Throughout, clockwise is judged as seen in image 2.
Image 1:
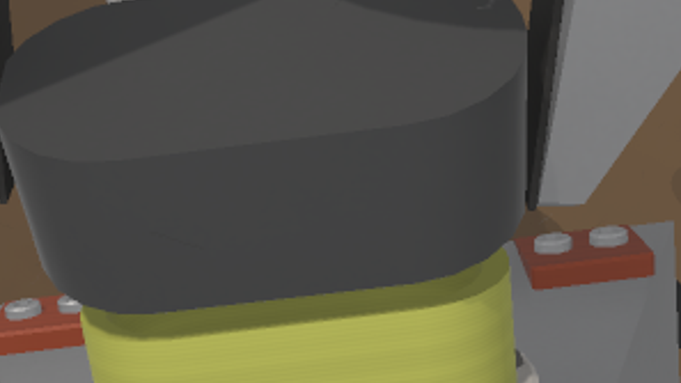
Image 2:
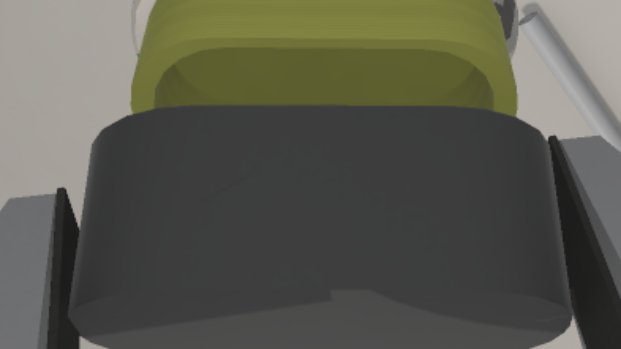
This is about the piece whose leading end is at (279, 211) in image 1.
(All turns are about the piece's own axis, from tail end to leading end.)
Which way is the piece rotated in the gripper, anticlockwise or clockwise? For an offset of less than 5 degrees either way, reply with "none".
none
